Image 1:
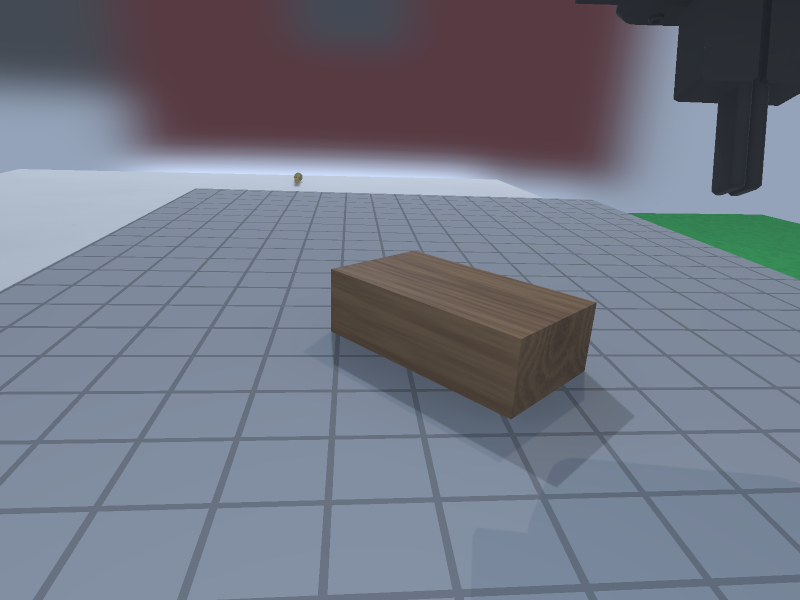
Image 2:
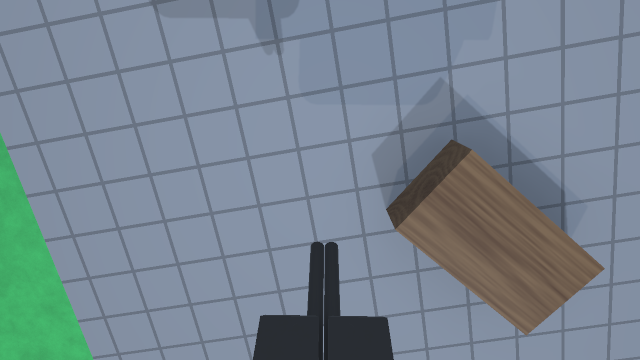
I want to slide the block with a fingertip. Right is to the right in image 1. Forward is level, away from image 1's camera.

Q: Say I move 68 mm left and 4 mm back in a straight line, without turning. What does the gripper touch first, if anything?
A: Nothing
